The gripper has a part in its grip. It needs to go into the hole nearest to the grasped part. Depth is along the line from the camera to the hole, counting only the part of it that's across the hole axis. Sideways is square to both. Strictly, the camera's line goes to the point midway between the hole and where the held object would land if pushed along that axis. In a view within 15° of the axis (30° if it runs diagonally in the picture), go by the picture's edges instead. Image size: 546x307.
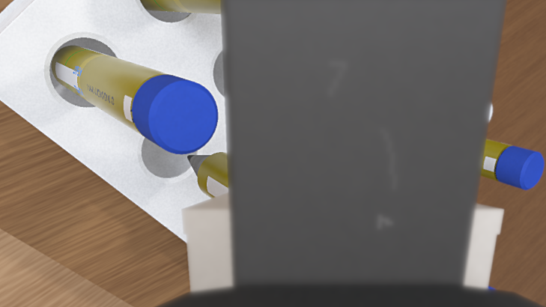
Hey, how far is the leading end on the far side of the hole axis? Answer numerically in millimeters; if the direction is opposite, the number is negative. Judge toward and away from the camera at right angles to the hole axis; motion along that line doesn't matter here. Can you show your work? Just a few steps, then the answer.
Leading end at (189, 157), hole at (171, 150)
Gap along the axis ≈ 11.7 mm
Pushed straight in, it lands at (176, 149)
Its miss has a component of 3.2 px to the far side
Scale that way ≈ 2.43 px/mm
Offset = 3.2 / 2.43 = 1.3 mm
=> 1.3
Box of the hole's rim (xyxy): [142, 120, 199, 179]
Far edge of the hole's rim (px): (194, 164)
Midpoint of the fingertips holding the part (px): (303, 220)
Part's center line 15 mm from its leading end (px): (207, 168)
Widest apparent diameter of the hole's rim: 60 px
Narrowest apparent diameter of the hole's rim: 55 px
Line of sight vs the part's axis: 29 degrees
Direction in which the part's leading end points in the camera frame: [-0.57, -0.29, 0.77]
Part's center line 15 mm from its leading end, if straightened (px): (207, 168)
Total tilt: 0 degrees
